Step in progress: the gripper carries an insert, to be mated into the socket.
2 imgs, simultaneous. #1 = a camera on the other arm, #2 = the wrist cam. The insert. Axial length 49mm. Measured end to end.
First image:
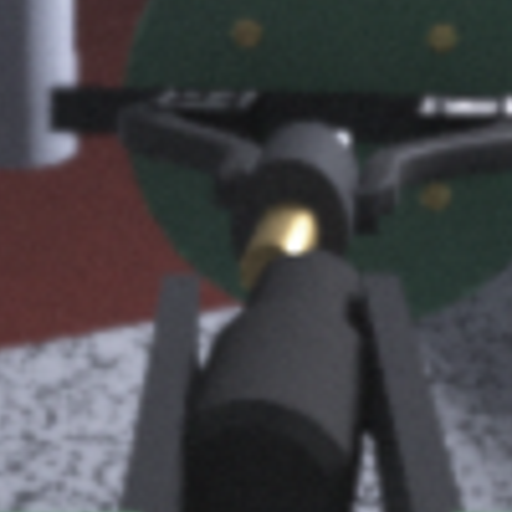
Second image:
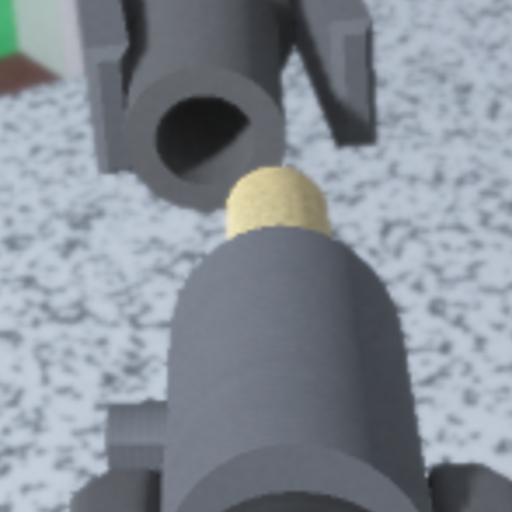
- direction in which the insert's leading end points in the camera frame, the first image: [-0.14, 0.27, -0.95]
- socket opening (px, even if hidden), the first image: (309,306)
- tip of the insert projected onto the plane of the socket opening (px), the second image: (273,137)
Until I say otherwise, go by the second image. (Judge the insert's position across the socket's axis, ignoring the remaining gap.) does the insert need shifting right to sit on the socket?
no
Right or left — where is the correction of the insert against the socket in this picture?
Left
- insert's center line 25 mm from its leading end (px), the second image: (291,445)
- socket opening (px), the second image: (205,140)
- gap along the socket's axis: 10.1 mm
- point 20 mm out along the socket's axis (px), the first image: (326,248)
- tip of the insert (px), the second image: (277,208)
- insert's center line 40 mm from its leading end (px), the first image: (309,180)
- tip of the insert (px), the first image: (271,273)
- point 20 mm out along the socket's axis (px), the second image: (203,293)
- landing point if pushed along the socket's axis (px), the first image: (259,304)
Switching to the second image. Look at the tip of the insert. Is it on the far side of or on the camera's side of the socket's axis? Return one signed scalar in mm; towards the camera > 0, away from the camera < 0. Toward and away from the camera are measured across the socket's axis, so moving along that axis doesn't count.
0.2
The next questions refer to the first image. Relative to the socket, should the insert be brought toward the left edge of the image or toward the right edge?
It should be brought toward the right edge.
